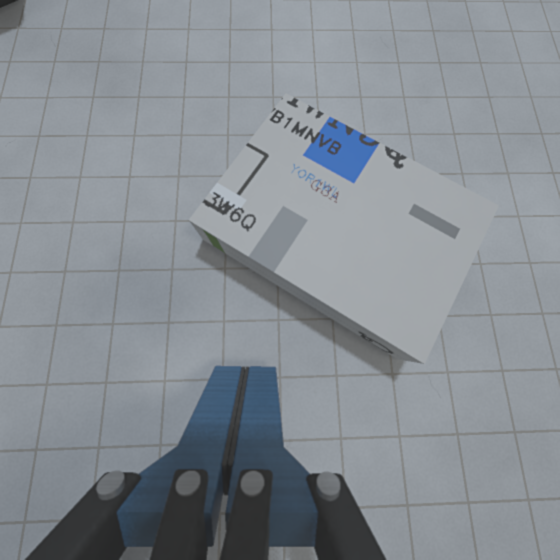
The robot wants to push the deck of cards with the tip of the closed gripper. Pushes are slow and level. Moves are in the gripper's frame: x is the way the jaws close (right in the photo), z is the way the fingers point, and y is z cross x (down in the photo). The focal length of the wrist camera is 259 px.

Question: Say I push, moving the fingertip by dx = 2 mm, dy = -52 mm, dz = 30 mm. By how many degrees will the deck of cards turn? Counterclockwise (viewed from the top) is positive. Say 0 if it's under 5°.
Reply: -25

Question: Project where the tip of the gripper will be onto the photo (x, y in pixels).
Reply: (256, 222)
